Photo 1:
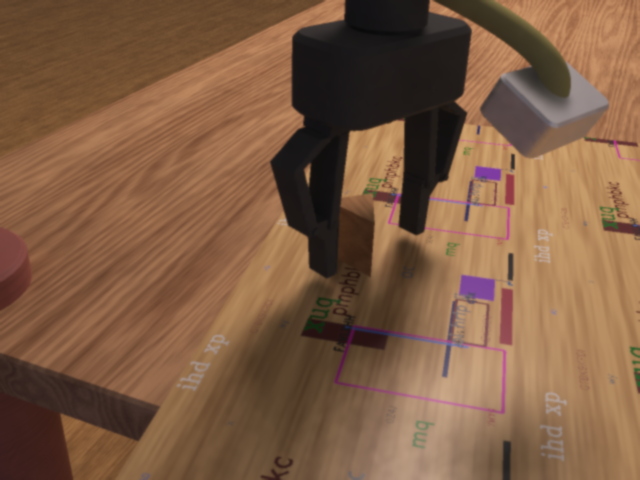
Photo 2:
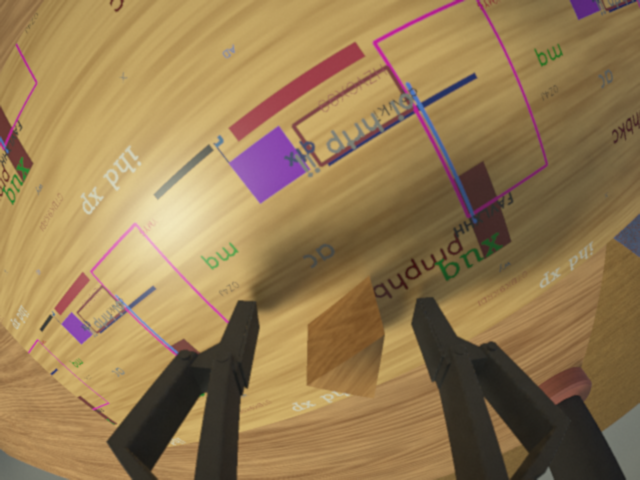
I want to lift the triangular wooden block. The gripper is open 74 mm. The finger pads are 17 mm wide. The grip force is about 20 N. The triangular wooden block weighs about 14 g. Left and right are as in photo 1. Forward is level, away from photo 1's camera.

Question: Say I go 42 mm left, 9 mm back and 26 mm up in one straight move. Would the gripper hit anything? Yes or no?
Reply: Yes
